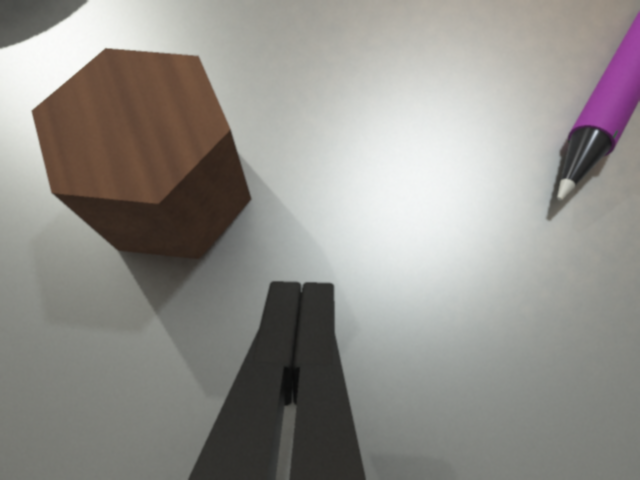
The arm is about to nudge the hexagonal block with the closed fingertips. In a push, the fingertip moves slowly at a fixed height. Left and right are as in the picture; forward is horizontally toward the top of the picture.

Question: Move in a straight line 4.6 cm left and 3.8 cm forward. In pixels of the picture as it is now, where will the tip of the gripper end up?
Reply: (152, 175)

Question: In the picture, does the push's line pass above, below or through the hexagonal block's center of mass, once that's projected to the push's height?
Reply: Below it

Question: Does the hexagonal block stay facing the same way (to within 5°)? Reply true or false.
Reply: false
